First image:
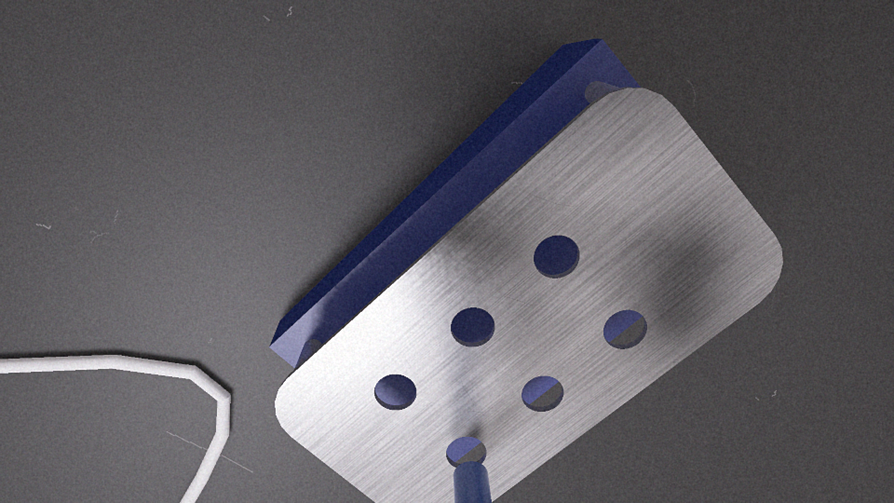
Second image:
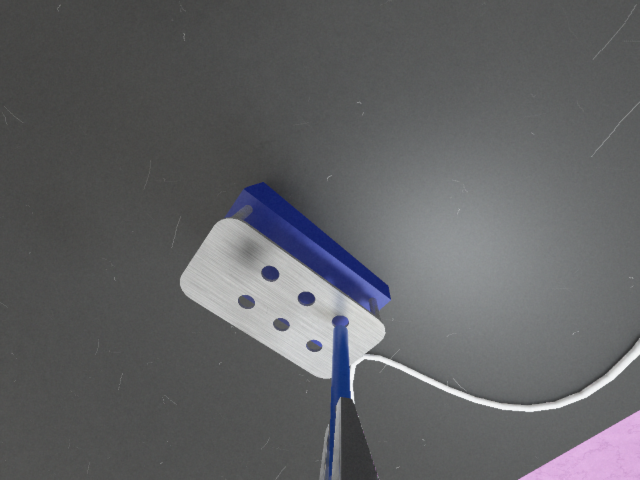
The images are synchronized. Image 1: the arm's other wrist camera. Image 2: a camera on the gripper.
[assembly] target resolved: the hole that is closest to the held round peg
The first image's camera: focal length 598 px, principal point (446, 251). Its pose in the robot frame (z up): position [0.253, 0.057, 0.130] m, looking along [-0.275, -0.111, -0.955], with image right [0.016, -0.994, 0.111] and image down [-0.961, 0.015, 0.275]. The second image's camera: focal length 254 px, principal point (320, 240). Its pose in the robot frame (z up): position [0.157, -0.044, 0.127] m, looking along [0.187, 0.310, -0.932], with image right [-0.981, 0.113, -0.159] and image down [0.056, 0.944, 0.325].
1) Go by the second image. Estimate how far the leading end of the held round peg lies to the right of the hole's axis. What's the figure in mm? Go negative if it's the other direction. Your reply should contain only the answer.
0.1

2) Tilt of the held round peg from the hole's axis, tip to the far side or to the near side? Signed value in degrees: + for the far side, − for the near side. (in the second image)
-0.1

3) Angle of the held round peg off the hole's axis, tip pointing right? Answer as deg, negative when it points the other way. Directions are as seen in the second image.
0.0

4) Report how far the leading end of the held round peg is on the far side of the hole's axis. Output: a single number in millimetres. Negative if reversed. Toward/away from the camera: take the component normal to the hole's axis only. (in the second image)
-0.6
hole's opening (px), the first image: (466, 453)
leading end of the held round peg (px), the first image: (470, 475)
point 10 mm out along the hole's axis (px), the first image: (469, 485)
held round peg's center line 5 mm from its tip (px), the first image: (472, 492)
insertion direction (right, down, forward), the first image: [-0.03, -0.35, 0.94]
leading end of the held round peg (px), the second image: (340, 330)
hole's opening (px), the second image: (340, 322)
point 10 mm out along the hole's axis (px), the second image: (340, 336)
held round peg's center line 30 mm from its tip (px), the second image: (340, 387)
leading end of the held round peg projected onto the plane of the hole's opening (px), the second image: (340, 321)
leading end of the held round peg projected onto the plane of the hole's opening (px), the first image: (468, 453)
